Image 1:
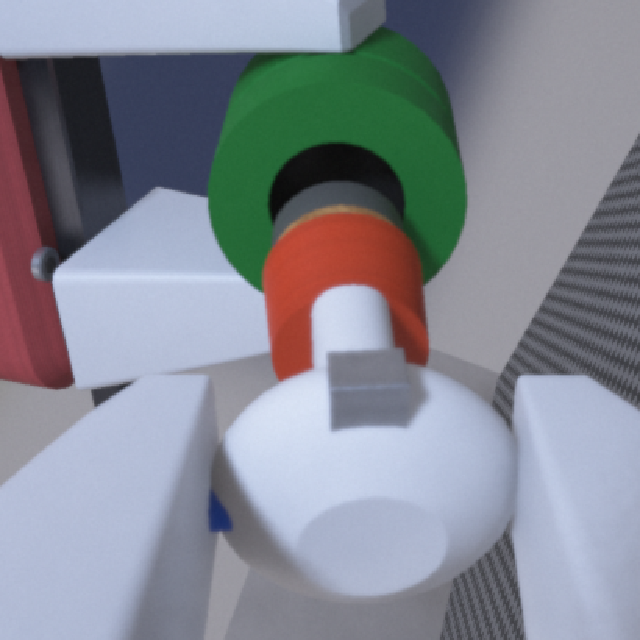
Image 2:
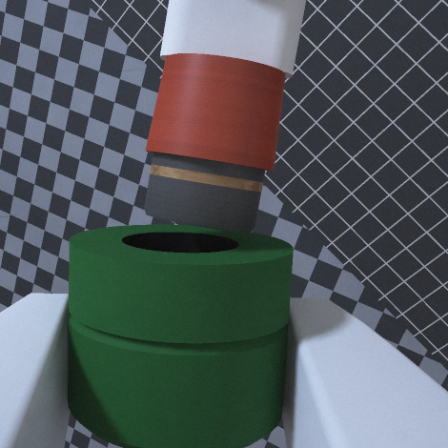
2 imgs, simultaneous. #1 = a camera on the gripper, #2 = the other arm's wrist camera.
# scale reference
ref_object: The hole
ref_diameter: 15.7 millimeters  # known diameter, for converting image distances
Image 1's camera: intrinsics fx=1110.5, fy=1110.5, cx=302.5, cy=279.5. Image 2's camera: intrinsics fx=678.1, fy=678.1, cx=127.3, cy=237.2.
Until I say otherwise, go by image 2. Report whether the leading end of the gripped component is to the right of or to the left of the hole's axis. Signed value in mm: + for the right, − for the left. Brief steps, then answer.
Tip at (198, 222), hole at (180, 241)
Gap along the axis ≈ 2.7 mm
Pushed straight in, it lands at (197, 242)
Its miss has a component of 17.3 px to the right
Scale that way ≈ 7.51 px/mm
Offset = 17.3 / 7.51 = 2.3 mm
So: 2.3
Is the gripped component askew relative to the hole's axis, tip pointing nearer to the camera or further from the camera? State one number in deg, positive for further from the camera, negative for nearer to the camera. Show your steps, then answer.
If it were straight, the gripped component would be seen about 82° from end-on
It's seen about 86° from end-on
Its rear end leans 86 - 82 = 4° further from the camera, so its tip points nearer to the camera
So: -4
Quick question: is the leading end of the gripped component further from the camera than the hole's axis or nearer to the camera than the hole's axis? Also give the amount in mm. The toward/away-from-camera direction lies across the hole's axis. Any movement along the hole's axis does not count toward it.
0.0 mm
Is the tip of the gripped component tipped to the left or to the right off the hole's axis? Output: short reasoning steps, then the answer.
Tip at (198, 222)
20 mm back along its center line: (224, 70)
If it were straight, that would be at (204, 67)
The difference has a component of 20.2 px to the right
At about 7.82 px/mm, that's 20.2 / 7.82 = 2.6 mm
Its rear end leans asin(2.6 / 20) = 7° that way, so its tip points to the left
So: left
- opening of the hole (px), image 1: (336, 205)
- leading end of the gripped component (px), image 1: (337, 234)
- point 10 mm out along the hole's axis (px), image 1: (334, 247)
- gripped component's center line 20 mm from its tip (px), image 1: (350, 351)
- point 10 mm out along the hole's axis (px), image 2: (182, 166)
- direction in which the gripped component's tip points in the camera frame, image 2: [-0.16, 0.98, 0.11]
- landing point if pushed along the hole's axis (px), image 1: (337, 223)
